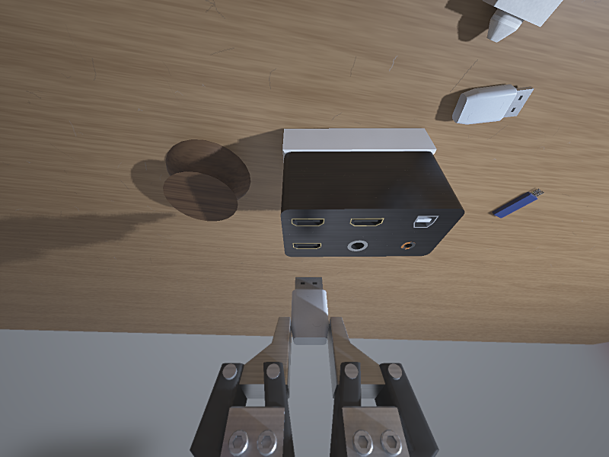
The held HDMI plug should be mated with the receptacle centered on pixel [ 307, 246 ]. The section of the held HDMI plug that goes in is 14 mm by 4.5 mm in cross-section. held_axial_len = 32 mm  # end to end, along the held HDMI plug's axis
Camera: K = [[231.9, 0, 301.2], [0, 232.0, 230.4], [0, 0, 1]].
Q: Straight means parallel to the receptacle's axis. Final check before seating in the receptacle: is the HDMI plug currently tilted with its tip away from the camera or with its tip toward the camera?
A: It is tilted with its tip 13° away from the camera.
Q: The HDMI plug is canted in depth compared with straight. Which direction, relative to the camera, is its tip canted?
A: Away from the camera
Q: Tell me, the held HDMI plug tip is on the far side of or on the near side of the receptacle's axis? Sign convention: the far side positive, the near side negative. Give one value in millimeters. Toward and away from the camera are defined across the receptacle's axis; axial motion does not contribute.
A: 7.7
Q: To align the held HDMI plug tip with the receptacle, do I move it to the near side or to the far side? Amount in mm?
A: near side, 7.7 mm
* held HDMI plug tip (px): [308, 279]
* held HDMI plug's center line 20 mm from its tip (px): [309, 314]
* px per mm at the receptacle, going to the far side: 1.0
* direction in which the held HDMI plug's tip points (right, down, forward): [0.00, -0.65, 0.76]
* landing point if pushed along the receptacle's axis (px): [307, 253]
